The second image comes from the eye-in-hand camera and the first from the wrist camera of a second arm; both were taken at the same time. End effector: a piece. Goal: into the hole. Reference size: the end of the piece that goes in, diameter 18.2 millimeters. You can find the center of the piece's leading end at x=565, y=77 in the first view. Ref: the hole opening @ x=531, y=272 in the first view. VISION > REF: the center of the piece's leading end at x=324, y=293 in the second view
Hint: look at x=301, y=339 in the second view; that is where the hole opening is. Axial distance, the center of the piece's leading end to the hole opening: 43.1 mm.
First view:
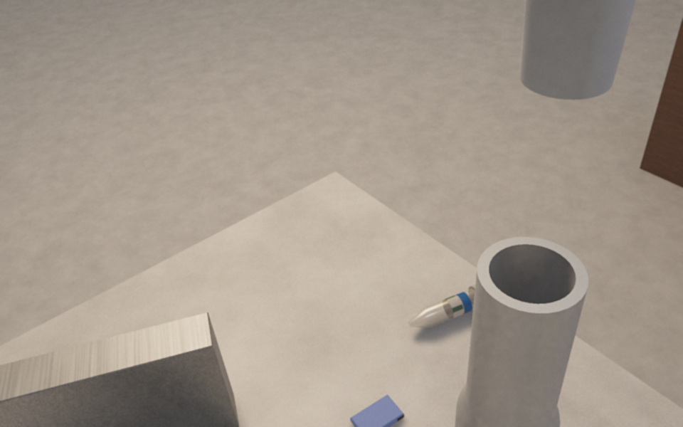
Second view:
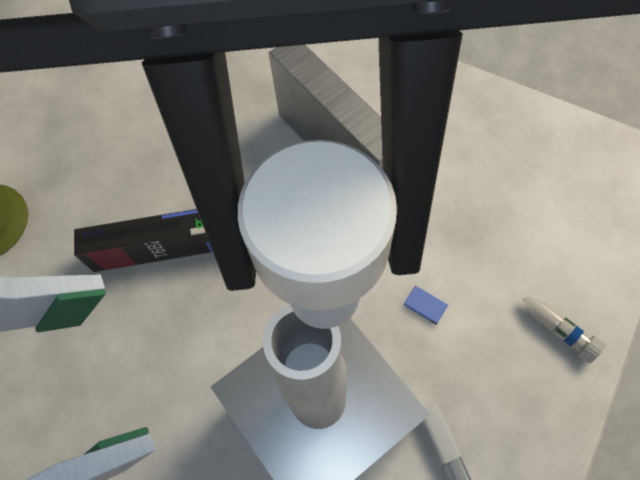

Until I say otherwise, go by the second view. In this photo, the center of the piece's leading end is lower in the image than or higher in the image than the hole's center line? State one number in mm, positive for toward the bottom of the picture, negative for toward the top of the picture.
-0.5
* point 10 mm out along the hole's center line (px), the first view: x=537, y=238
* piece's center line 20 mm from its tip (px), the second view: x=321, y=262
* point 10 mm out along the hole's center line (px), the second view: x=299, y=331
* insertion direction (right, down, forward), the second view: [0.04, 0.40, 0.92]
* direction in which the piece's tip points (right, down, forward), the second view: [0.04, 0.40, 0.92]
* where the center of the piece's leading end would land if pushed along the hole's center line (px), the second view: x=328, y=338
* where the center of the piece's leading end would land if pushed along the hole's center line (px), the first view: x=536, y=248
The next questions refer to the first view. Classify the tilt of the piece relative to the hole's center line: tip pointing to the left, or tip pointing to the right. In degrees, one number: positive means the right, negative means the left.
0
